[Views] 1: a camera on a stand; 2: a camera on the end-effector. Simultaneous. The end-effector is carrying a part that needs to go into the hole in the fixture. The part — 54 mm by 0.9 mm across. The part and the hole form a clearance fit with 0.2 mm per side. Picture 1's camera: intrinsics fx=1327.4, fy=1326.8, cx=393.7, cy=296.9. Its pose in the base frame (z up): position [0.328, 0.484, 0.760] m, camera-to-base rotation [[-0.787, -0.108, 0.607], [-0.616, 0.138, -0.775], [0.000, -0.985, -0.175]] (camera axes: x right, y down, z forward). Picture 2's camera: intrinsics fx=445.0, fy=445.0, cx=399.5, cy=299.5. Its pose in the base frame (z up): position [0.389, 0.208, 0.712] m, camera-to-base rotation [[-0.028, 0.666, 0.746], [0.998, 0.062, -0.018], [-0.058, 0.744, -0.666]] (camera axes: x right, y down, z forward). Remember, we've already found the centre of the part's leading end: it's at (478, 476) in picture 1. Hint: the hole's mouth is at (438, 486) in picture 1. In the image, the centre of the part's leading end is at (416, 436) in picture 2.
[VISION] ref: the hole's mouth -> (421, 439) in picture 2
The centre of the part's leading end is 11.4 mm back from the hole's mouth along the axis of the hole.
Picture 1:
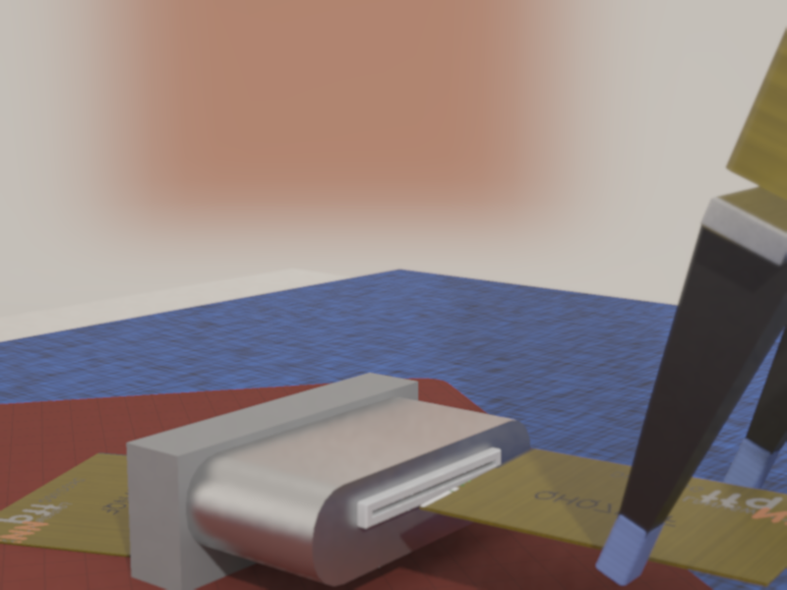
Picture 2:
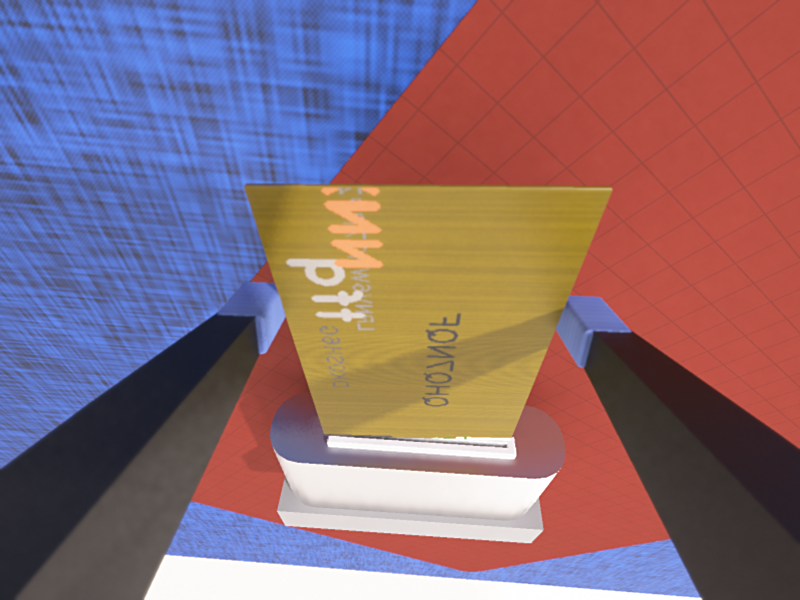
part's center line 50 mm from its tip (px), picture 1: (659, 512)
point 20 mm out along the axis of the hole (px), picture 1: (502, 502)
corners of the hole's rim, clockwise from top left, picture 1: (375, 510), (494, 461), (494, 465), (375, 515)
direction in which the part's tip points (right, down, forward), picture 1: [-0.81, -0.09, 0.58]
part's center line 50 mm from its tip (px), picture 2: (420, 333)
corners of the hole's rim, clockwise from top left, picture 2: (340, 432), (503, 443), (504, 447), (339, 435)
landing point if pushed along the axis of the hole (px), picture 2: (414, 452)
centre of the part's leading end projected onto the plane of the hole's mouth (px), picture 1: (442, 468)

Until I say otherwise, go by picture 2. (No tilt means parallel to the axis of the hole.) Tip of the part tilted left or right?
Right

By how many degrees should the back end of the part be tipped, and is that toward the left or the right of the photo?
2°, toward the right.

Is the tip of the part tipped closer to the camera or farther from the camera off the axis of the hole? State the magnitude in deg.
farther, 1°

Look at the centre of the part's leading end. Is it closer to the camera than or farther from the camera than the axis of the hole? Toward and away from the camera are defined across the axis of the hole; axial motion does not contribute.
closer

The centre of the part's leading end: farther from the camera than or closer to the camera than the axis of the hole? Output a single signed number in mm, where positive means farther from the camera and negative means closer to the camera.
-4.7

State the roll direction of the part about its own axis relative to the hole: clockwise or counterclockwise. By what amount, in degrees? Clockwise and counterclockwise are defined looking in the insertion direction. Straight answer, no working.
counterclockwise, 1°

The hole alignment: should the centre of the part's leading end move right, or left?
right

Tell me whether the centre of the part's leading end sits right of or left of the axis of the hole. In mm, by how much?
left, 1.5 mm

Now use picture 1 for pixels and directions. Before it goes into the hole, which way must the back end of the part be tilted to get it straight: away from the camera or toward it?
The back end must be tilted 2° toward the camera.

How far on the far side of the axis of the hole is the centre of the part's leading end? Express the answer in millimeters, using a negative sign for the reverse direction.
+0.2
